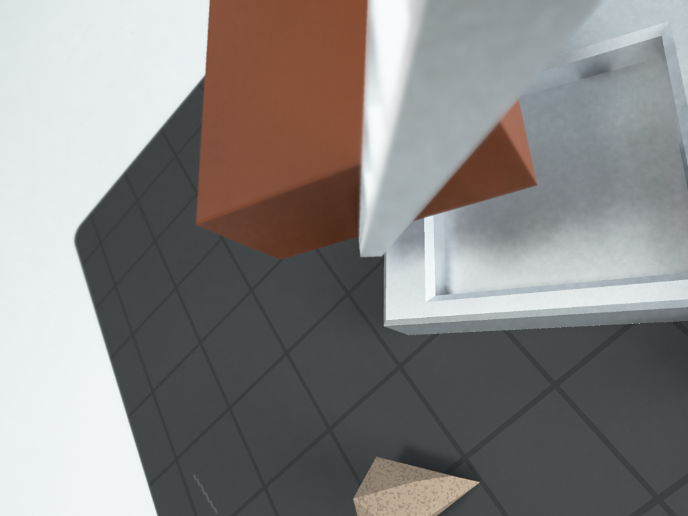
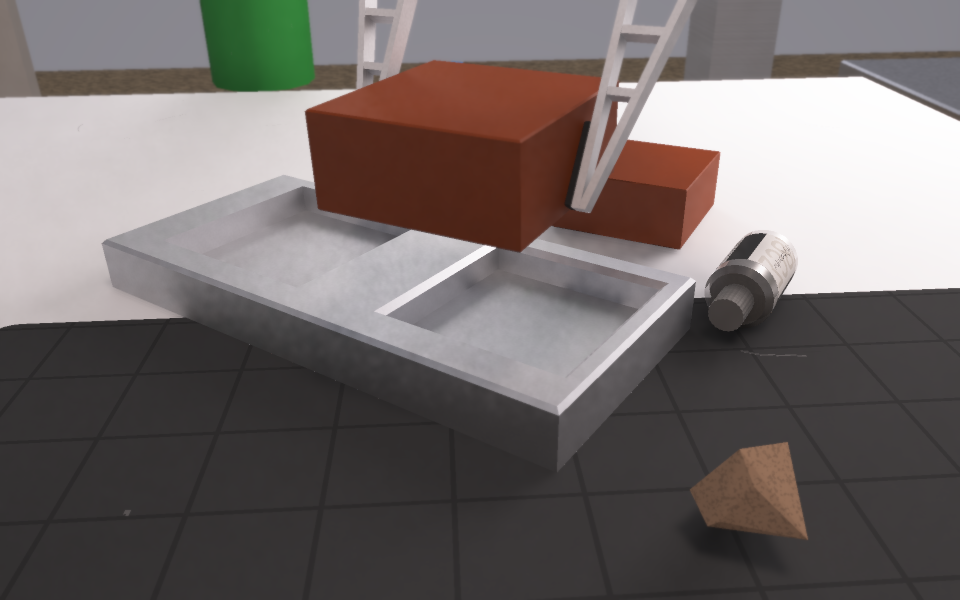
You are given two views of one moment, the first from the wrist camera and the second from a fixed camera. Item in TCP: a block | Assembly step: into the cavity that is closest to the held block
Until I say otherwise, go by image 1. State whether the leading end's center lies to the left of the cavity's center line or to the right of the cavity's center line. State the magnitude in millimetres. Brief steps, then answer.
Leading end at (380, 110), cavity at (541, 168)
Gap along the axis ≈ 41.0 mm
Pushed straight in, it lands at (446, 185)
Its miss has a component of 97.1 px left
Scale that way ≈ 3.85 px/mm
Offset = 97.1 / 3.85 = 25.2 mm
Answer: Left, 25.2 mm

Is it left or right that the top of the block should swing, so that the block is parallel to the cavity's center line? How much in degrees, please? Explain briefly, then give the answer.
Leading end at (380, 110)
20 mm back along its center line: (328, 55)
If it were straight, that would be at (330, 54)
The difference has a component of 2.7 px left
At about 5.05 px/mm, that's 2.7 / 5.05 = 0.5 mm
Its top leans asin(0.5 / 20) = 1° that way, so its leading end points right
Answer: Right, 1°

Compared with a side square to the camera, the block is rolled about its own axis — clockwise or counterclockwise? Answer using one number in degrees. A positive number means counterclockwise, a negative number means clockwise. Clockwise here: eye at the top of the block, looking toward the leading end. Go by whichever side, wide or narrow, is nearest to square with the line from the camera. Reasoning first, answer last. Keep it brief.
Across its leading end, its midline runs from (280, 153) to (509, 56)
Square to the camera, that would run from (293, 199) to (479, 9)
So it's rolled about 30° clockwise
Answer: -30

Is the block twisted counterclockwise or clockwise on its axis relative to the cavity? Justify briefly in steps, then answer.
Across its leading end, its midline runs from (280, 153) to (509, 56)
Matched to the cavity, that would run from (280, 143) to (511, 67)
So it's rolled about 6° counterclockwise
Answer: Counterclockwise
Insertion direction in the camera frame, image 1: [0.52, 0.28, 0.81]
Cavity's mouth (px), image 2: (525, 296)
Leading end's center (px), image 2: (472, 191)
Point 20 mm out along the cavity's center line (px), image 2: (526, 235)
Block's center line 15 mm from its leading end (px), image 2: (470, 133)
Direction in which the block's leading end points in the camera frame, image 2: [0.02, 0.87, 0.49]
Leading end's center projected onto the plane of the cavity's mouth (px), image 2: (475, 331)

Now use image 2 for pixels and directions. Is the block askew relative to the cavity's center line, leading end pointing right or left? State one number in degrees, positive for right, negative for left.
1
